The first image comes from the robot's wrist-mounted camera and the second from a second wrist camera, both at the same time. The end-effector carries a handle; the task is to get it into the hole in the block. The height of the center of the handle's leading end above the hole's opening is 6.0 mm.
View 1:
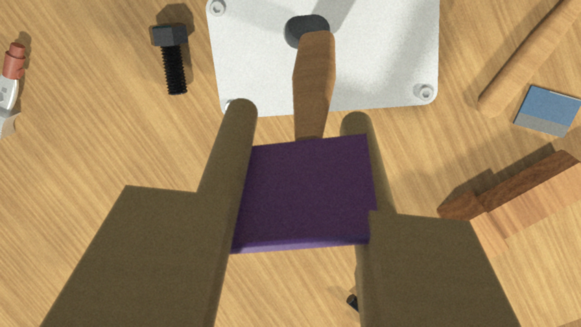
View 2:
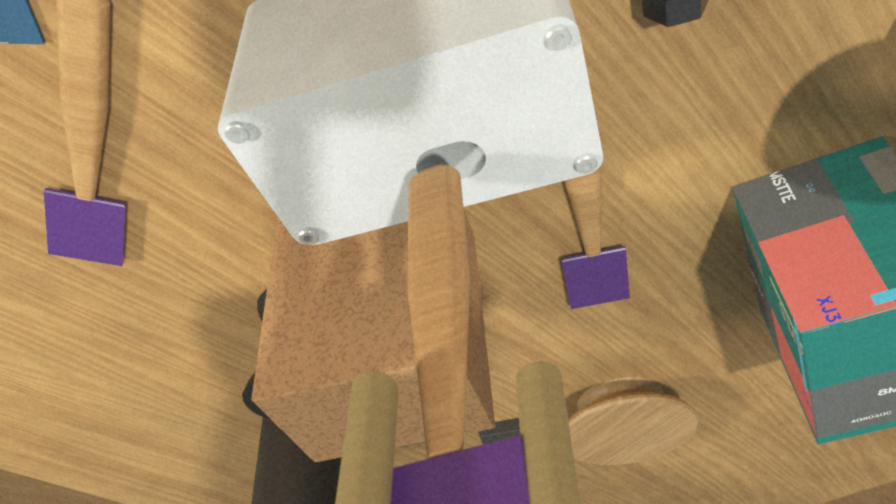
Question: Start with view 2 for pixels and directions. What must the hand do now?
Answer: Tilt the handle's back end 9° away from the camera, pivoting on its leading end. Turn it 3° clockwise, as seen from its back end. Move the handle 5.1 mm right. Then slide it straight in.
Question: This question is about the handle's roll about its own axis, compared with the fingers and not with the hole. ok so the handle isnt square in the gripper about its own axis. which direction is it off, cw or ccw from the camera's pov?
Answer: ccw
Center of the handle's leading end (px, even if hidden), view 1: [317, 39]
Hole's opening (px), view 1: [306, 32]
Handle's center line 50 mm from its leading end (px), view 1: [313, 80]
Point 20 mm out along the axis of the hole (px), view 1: [305, 37]
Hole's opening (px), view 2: [450, 163]
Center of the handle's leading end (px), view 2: [434, 174]
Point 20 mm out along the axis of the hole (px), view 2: [455, 211]
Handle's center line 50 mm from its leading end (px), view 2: [438, 292]
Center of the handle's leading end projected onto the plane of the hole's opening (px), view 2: [433, 160]
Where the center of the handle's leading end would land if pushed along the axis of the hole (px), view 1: [317, 37]
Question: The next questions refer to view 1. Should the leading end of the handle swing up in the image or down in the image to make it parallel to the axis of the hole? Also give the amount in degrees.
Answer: Down, 9°
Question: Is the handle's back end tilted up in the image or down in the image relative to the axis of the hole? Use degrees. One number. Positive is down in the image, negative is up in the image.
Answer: 9
